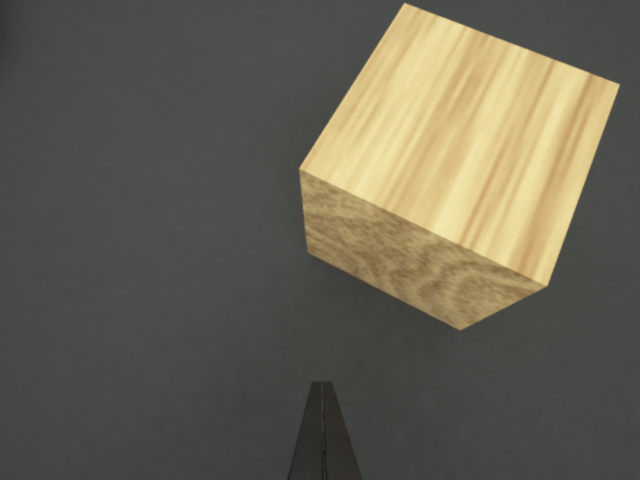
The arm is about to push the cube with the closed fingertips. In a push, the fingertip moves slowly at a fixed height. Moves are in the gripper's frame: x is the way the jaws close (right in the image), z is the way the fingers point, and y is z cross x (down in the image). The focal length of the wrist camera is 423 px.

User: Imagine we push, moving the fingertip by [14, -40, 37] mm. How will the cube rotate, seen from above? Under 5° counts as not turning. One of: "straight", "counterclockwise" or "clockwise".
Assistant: clockwise
